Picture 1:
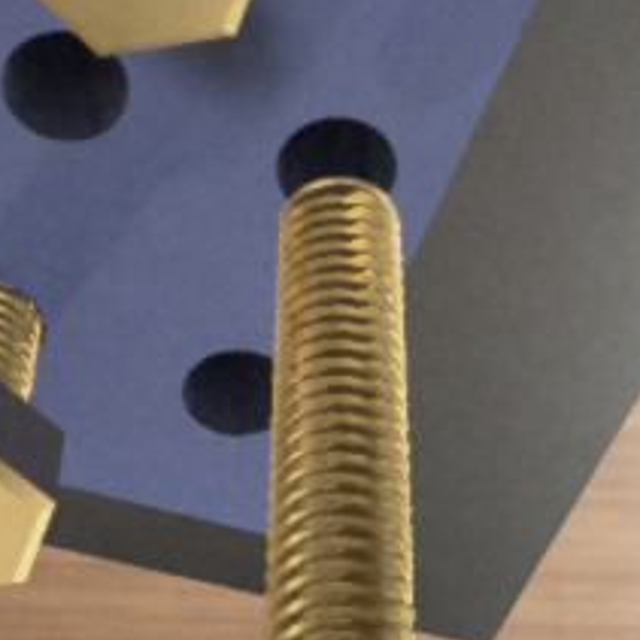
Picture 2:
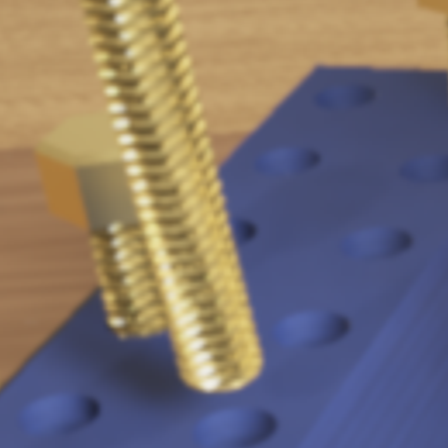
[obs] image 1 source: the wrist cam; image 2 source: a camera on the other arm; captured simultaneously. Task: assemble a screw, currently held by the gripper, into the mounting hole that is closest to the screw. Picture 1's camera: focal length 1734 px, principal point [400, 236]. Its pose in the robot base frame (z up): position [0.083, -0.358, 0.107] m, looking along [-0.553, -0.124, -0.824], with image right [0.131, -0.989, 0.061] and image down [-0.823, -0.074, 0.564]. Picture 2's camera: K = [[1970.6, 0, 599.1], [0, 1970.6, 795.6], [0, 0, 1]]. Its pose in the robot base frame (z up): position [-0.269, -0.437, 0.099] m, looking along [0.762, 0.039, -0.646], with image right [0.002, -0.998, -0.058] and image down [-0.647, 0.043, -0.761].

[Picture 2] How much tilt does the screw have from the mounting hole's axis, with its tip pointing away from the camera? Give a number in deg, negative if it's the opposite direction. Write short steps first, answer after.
If it were straight, the screw would be seen about 63° from end-on
It's seen about 57° from end-on
Its back end leans 63 - 57 = 6° nearer to the camera, so its tip points further from the camera
Answer: 6

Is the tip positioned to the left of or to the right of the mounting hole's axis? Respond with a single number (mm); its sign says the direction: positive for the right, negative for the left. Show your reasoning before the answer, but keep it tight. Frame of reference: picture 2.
Tip at [223, 370], mounting hole at [234, 429]
Gap along the axis ≈ 9.6 mm
Pushed straight in, it lands at [234, 428]
Its miss has a component of 0.2 px to the right
Scale that way ≈ 6.82 px/mm
Offset = 0.2 / 6.82 = 0.0 mm
Answer: 0.0
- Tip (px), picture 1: [339, 218]
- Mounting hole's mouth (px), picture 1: [336, 169]
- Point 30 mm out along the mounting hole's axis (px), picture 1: [347, 347]
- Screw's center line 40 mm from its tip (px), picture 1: [339, 536]
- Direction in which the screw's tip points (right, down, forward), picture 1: [-0.03, -0.66, 0.75]
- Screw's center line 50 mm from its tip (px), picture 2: [137, 40]
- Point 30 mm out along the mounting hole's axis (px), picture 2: [196, 237]
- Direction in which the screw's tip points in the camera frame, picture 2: [0.08, 0.68, 0.73]
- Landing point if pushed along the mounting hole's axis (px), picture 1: [336, 167]
